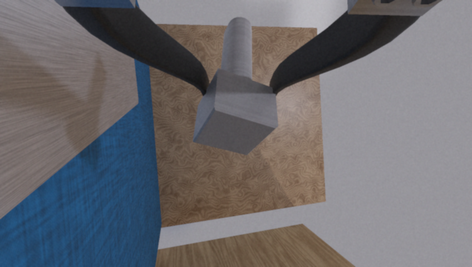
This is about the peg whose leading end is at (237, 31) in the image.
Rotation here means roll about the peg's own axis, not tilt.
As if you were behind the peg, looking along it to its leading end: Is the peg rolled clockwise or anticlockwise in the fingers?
clockwise
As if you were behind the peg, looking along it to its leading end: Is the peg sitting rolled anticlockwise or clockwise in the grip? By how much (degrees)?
clockwise, 24.3°
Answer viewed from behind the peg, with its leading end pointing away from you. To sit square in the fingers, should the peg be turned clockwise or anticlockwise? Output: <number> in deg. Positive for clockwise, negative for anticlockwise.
-24.3
